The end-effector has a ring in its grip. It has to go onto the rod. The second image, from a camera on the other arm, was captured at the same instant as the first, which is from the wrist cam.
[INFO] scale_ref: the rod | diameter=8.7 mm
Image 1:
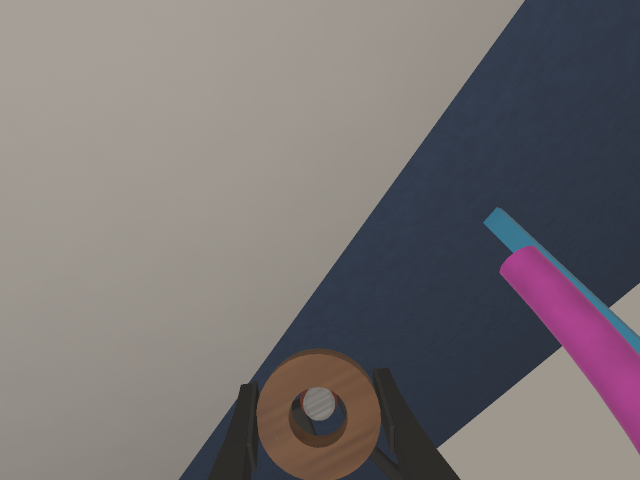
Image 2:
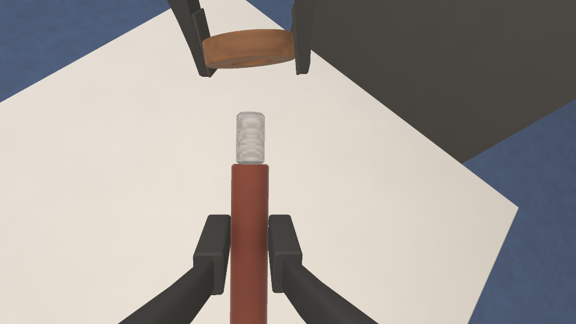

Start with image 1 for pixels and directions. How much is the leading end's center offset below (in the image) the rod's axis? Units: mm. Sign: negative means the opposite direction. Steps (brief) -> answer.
Leading end at [319, 407], rod at [319, 403]
Gap along the axis ≈ 15.6 mm
Pushed straight on, it lands at [319, 402]
Its miss has a component of 1.6 px toward the top of the picture
Scale that way ≈ 3.94 px/mm
Offset = 1.6 / 3.94 = 0.4 mm
Answer: -0.4

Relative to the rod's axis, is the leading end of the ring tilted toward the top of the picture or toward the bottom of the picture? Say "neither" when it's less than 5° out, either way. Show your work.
Leading end at [319, 407]
10 mm back along its center line: [317, 423]
If it were straight, that would be at [319, 411]
The difference has a component of 11.6 px toward the bottom of the picture
At about 5.05 px/mm, that's 11.6 / 5.05 = 2.3 mm
Its tail end leans asin(2.3 / 10) = 13° that way, so its leading end points toward the top of the picture
Answer: up
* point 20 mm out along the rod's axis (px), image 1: [319, 411]
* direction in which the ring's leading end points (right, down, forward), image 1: [0.05, 0.06, 1.00]
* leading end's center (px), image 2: [251, 62]
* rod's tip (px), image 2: [250, 113]
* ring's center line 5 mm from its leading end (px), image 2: [249, 45]
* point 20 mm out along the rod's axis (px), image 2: [251, 47]
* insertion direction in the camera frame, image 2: [-0.01, 1.00, 0.02]
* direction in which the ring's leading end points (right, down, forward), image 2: [0.10, 0.97, 0.22]
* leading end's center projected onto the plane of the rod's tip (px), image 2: [251, 113]

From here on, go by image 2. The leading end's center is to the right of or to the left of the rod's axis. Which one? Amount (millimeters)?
0.2 mm right

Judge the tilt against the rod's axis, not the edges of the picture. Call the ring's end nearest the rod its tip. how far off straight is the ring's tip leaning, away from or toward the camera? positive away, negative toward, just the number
+11°

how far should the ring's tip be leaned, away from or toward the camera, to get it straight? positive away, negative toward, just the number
-11°
